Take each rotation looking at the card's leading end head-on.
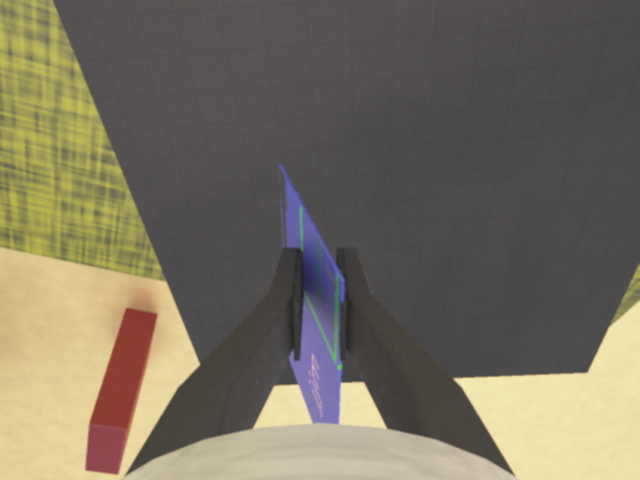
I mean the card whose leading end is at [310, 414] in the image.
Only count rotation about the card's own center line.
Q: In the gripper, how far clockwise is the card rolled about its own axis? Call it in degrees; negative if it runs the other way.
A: 18
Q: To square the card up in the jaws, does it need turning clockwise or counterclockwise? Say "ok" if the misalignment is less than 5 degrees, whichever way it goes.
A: counterclockwise
